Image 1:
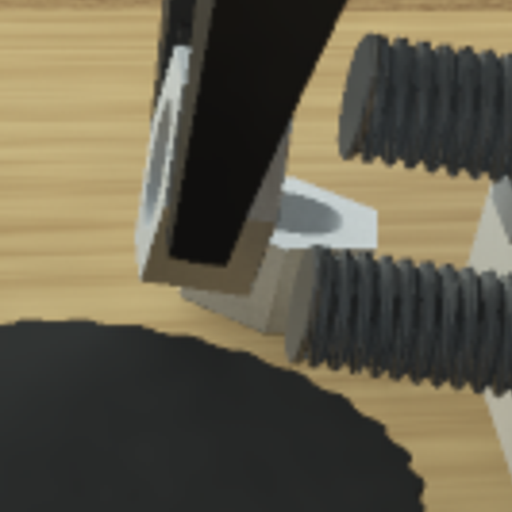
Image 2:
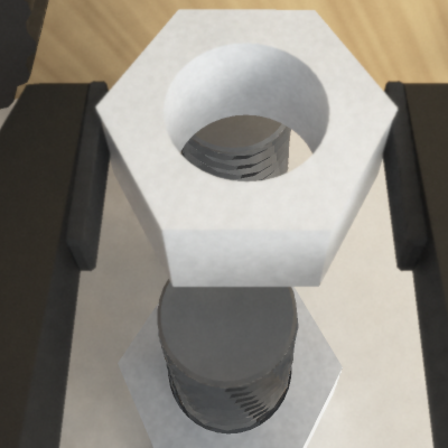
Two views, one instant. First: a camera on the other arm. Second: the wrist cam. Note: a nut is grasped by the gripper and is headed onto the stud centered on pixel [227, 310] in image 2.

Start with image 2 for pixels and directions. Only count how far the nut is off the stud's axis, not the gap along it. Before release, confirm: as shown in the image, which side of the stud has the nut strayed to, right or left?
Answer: Right

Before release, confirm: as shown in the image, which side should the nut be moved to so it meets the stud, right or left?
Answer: Left

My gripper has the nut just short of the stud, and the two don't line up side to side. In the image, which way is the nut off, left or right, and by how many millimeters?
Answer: Right, 2.4 mm

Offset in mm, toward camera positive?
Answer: -12.6 mm

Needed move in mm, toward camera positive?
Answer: 12.6 mm
